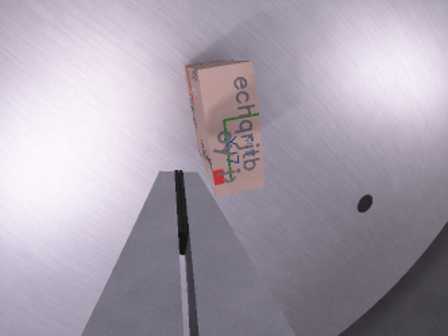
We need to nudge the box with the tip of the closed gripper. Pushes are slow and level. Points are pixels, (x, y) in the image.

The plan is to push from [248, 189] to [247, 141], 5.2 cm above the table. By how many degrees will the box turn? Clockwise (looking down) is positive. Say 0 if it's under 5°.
-10
